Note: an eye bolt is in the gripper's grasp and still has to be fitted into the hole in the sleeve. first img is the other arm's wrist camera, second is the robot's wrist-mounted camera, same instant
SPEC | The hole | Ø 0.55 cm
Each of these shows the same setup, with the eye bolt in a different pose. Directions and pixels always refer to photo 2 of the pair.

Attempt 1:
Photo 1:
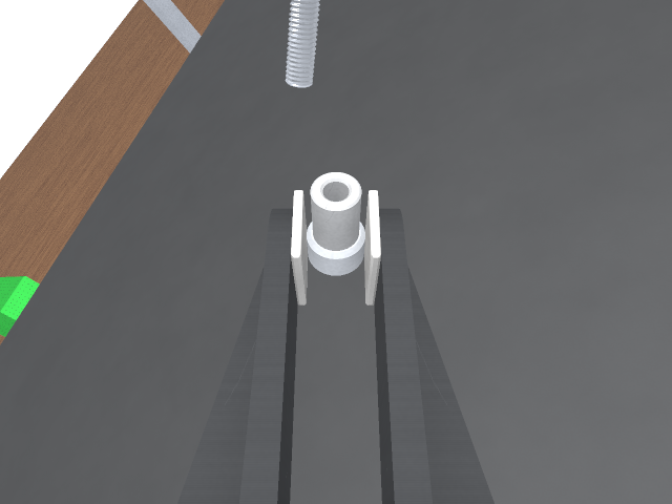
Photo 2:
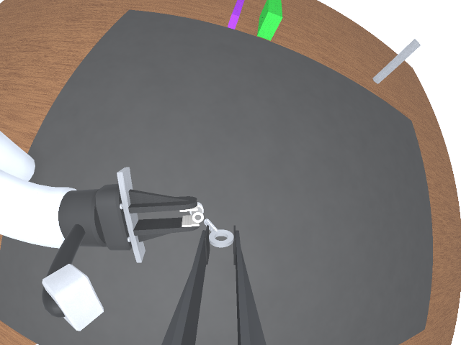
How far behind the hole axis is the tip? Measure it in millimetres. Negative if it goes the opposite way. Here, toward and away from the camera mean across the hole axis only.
-6
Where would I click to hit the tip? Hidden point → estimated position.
(206, 221)
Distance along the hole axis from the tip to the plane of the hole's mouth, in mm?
23 mm

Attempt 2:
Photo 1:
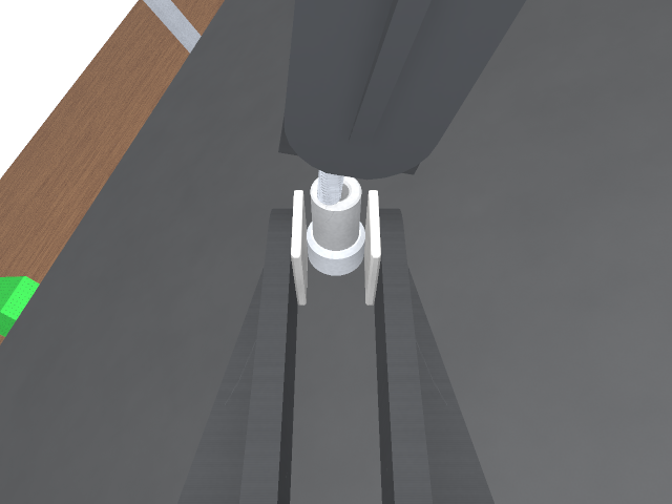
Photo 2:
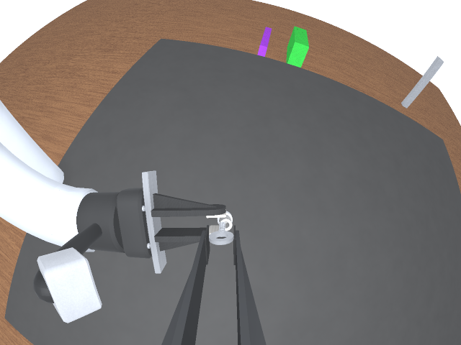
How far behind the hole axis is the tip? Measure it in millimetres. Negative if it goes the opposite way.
-2
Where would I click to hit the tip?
(222, 224)
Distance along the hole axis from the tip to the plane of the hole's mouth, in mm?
1 mm

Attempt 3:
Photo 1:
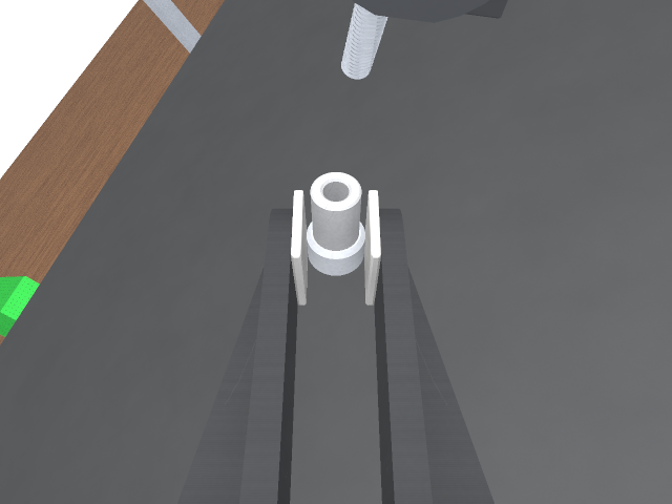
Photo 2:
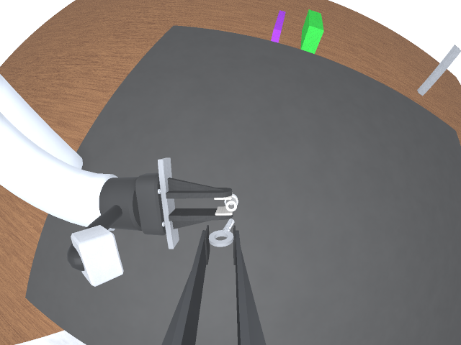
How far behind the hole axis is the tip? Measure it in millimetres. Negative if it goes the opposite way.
3
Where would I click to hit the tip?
(231, 221)
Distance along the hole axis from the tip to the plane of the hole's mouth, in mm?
30 mm

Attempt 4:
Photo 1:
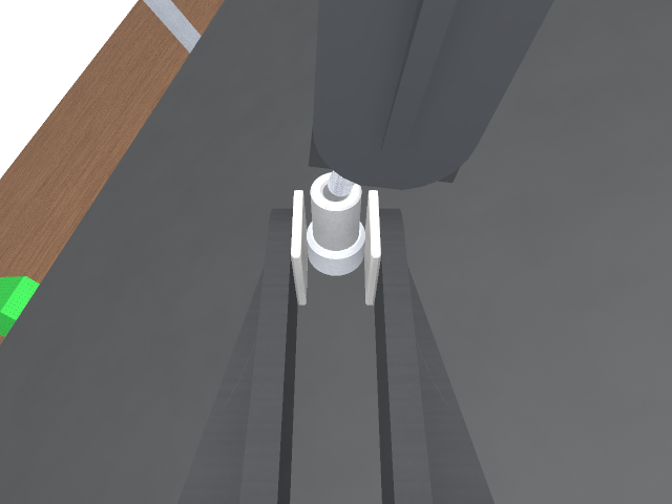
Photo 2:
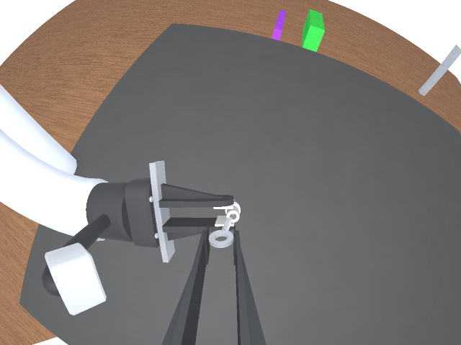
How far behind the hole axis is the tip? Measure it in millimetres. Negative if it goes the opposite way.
1
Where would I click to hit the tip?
(229, 219)
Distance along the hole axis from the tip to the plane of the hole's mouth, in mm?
4 mm

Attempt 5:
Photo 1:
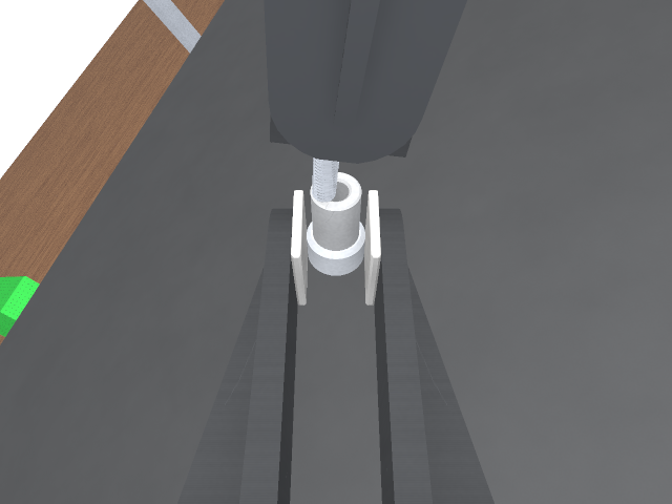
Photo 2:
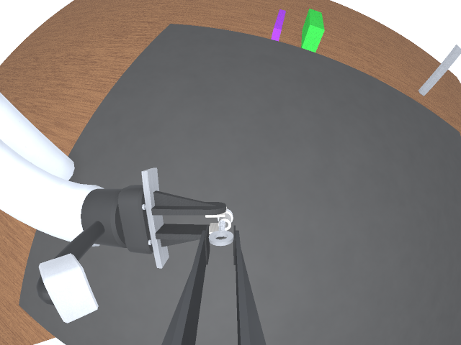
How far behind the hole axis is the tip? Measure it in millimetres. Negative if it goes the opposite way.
-2
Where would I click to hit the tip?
(222, 222)
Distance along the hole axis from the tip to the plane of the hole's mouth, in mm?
1 mm
